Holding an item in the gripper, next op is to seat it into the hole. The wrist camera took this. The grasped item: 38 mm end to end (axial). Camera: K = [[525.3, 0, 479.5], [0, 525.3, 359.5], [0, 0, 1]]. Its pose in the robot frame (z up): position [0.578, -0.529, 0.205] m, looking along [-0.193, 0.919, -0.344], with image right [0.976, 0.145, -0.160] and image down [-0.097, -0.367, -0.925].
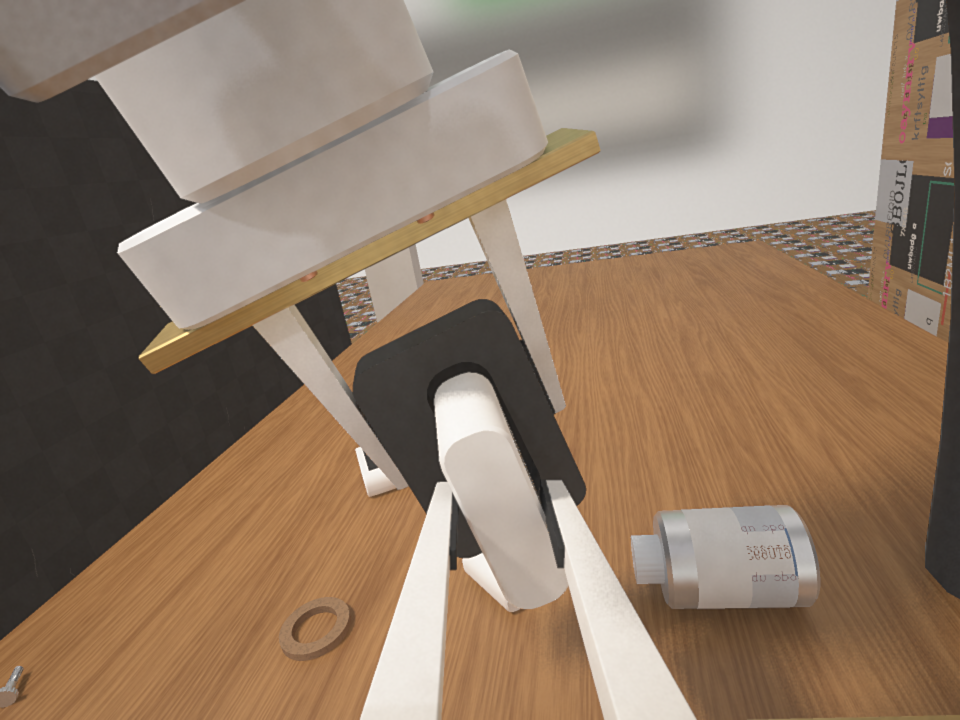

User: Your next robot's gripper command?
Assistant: Swing the item's back end 2 degrees further from the camera, pivoting on its leading end. Turn it 3 degrees anticlockwise, as seen from its back end. Shift the item 3 mm further from the camera. Then push it straight in.
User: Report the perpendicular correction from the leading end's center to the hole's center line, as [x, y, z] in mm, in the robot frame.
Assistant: [0.9, 0.3, -2.4]
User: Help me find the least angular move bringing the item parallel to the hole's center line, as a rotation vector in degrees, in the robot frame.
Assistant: [2, 1, 2]
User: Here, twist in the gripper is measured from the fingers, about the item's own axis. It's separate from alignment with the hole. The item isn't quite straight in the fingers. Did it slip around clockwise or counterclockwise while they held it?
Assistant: It slipped around counterclockwise, 22 degrees.
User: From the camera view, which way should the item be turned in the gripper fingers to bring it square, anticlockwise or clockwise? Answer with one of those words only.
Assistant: clockwise
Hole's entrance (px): [486, 440]
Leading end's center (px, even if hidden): [488, 452]
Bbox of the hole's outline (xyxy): [426, 361, 540, 511]
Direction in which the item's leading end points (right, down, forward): [-0.12, -0.31, 0.94]
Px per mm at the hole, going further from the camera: 2.6
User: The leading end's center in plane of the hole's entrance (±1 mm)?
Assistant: No
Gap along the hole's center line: 11 mm
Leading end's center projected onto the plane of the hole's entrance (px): [482, 435]
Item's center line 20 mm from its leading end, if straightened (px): [501, 488]
